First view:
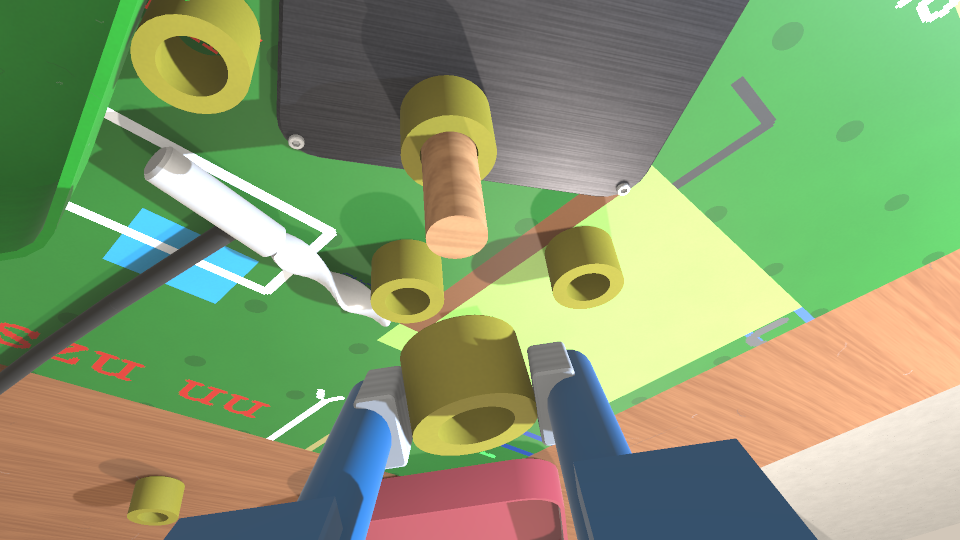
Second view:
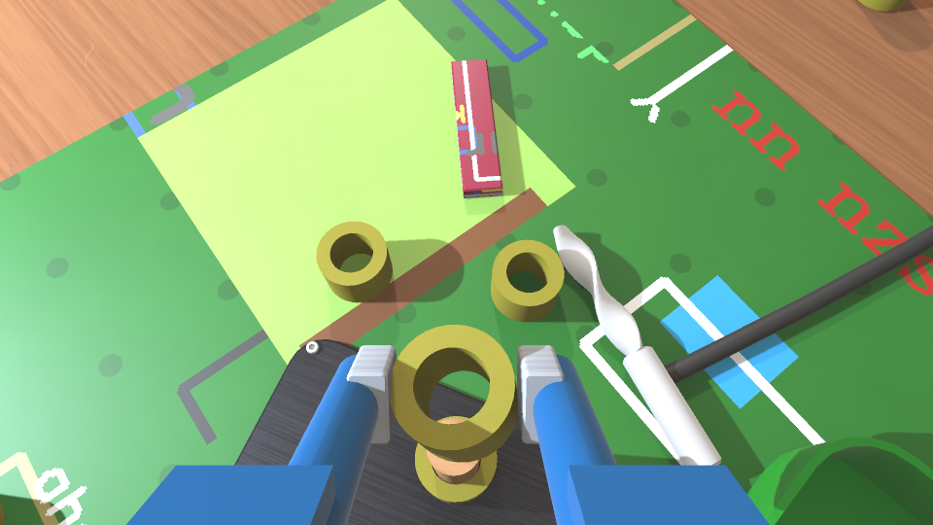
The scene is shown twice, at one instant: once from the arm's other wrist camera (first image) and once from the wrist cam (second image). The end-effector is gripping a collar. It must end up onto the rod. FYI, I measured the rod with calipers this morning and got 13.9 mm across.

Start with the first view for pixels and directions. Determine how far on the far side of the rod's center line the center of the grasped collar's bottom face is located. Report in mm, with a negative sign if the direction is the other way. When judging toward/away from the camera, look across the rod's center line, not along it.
+6.1
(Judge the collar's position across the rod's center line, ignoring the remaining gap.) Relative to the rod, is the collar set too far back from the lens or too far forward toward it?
Too far back from the lens, 6.1 mm.
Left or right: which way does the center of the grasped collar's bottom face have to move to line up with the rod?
right
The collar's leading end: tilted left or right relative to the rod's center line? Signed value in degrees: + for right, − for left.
-7
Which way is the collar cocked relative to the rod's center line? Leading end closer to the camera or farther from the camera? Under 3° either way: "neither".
neither
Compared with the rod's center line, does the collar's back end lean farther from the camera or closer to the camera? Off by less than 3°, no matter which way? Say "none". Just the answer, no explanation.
none
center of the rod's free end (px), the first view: [457, 237]
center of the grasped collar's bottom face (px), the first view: [458, 349]
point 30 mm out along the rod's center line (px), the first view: [468, 351]
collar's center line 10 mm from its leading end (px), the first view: [468, 392]
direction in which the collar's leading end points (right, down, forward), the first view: [-0.22, -0.76, 0.61]
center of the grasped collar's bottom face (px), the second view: [462, 404]
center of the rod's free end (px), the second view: [453, 446]
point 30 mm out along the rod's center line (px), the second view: [450, 429]
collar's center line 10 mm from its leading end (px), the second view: [456, 393]
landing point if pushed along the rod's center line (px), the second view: [463, 422]
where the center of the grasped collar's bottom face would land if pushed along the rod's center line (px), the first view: [450, 256]
